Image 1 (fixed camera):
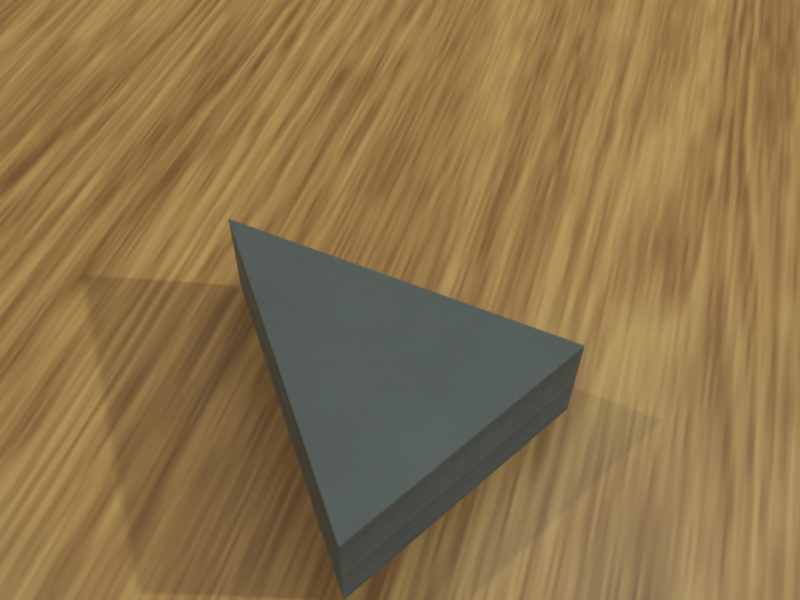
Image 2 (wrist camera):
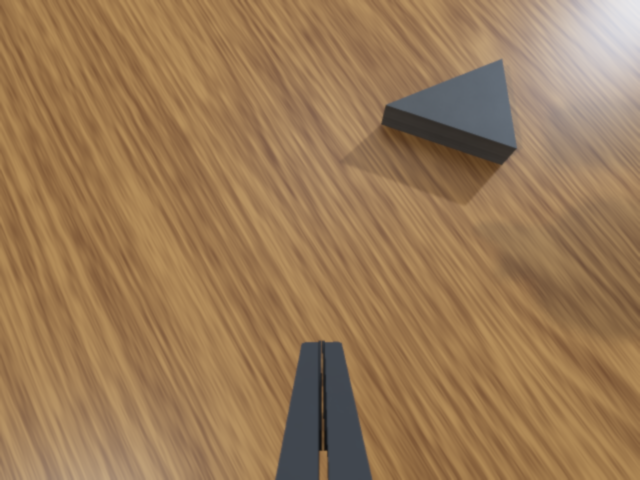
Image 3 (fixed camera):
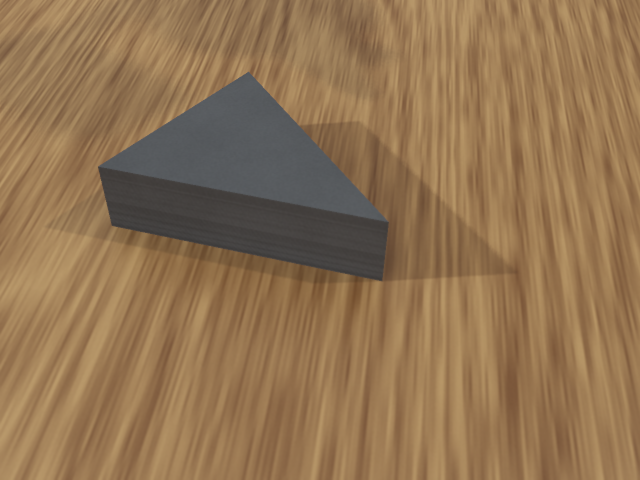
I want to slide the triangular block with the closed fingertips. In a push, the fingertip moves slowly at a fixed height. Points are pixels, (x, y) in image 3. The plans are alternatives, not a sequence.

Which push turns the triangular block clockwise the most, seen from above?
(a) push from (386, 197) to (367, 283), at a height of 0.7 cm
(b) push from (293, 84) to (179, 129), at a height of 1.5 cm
(a)
